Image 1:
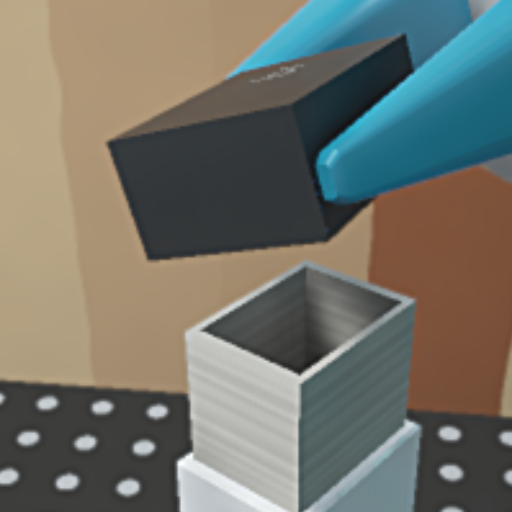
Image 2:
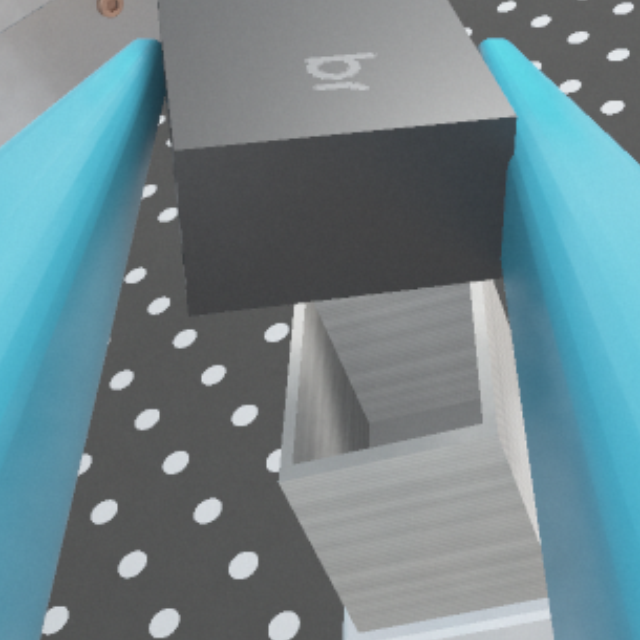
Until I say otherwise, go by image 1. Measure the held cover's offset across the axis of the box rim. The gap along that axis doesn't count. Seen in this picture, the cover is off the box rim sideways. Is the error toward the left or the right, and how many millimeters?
Toward the left, 1.2 mm
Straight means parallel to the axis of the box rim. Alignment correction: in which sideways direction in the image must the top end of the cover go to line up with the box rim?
Right
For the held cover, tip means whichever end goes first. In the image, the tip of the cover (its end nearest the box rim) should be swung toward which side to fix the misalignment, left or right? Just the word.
left
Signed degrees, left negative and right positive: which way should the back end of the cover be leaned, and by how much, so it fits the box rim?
+16°
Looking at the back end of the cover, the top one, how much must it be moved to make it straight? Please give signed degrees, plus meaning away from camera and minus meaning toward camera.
-9°
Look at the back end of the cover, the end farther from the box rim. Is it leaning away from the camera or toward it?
Away
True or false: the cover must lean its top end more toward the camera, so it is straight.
True
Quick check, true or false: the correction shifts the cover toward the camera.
False
